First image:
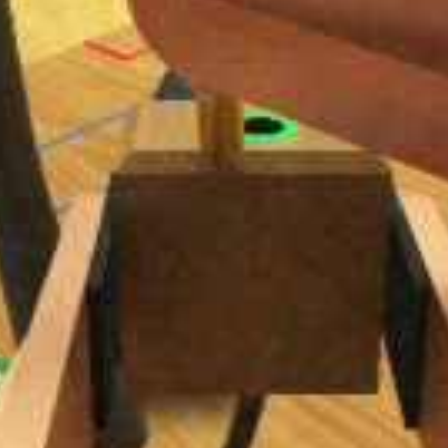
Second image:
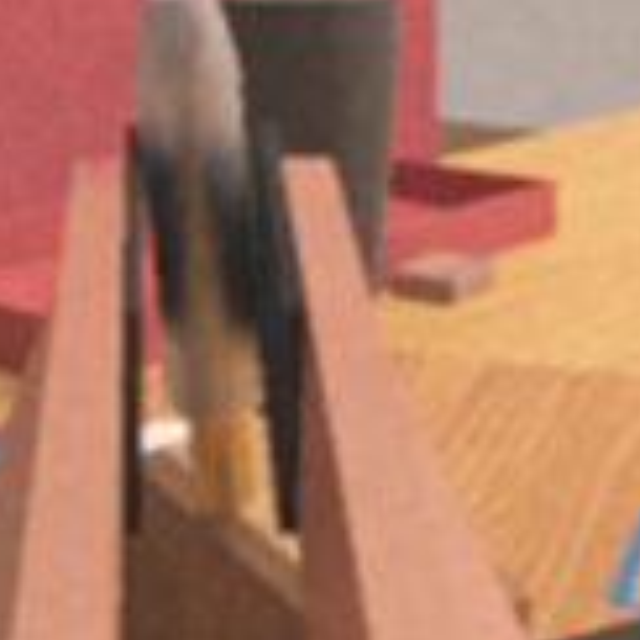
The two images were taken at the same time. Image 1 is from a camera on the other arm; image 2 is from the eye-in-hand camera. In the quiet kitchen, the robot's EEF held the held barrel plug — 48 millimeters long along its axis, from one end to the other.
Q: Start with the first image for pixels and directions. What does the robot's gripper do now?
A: Tilt the held barrel plug's back end 4° right and 11° farther from the camera, pivoting on its tip. Shift the held barrel plug 4.7 mm right and 8.2 mm farther from the camera. Then slide it straight in.
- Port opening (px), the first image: (261, 126)
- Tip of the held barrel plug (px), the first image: (223, 150)
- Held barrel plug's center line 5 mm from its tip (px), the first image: (220, 115)
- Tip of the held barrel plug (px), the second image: (225, 502)
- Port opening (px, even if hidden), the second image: (329, 512)
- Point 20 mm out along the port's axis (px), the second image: (359, 307)
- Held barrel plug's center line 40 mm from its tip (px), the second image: (185, 80)
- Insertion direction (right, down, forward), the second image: [-0.11, 0.96, 0.27]
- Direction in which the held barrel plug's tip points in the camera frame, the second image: [0.09, 0.94, 0.32]
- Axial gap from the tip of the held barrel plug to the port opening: 0.5 mm
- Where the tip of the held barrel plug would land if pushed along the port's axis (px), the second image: (224, 506)
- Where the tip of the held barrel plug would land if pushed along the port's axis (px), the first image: (223, 153)
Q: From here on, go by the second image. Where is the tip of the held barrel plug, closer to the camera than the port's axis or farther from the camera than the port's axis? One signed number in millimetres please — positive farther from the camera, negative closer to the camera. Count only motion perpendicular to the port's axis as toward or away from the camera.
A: -1.9
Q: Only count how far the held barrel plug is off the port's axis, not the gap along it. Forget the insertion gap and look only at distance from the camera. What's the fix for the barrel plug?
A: Move it away from the camera.
